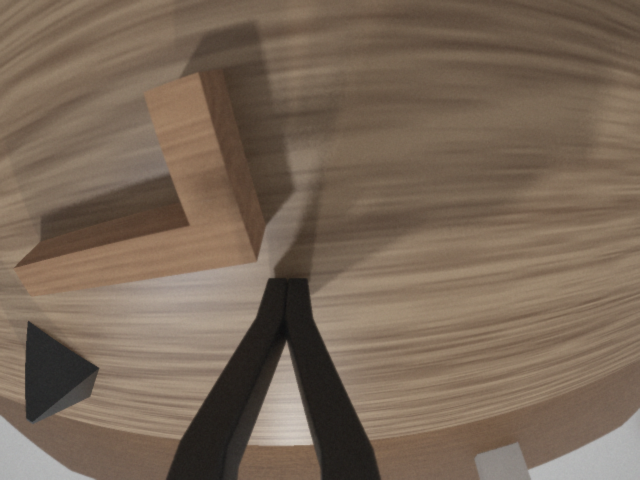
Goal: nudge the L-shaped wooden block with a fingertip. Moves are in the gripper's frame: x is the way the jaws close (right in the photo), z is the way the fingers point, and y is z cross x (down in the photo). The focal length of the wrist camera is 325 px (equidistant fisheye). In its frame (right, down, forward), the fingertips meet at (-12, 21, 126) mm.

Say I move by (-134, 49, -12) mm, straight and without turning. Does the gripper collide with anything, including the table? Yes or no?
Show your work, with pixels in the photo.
Path of the gripper's tip: (288, 292) to (67, 359)
Height above the table: 4 mm to 16 mm
Nothing is in the way.
Answer: No
